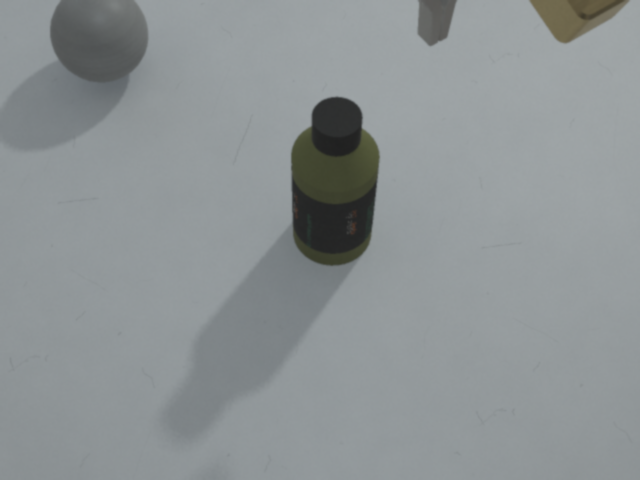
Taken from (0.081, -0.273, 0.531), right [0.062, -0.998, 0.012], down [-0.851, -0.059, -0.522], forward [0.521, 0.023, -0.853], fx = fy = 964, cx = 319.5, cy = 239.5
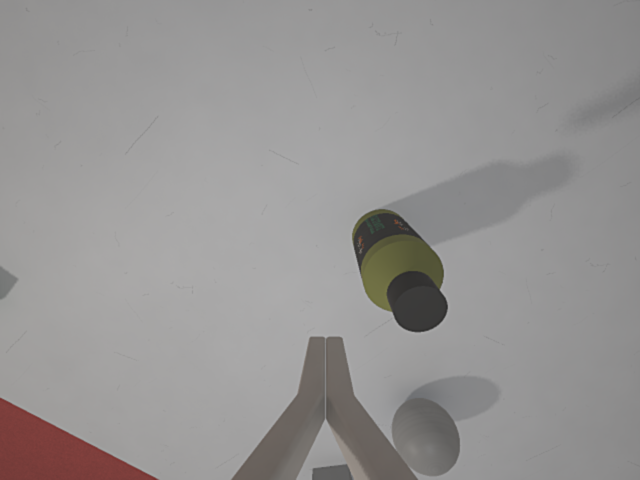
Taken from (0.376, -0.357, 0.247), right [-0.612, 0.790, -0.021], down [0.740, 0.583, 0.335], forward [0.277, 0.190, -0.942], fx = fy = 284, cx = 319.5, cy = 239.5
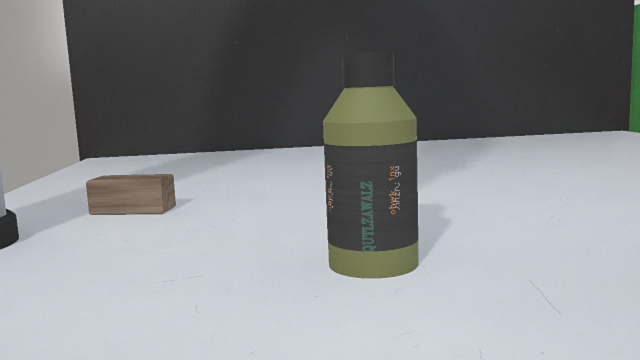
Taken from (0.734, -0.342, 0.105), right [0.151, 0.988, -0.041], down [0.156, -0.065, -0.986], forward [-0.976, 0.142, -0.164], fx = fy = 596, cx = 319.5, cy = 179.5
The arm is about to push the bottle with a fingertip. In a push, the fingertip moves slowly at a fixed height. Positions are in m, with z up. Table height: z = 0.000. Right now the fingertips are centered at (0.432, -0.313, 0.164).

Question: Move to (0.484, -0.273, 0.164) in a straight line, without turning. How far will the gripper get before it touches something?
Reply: All the way
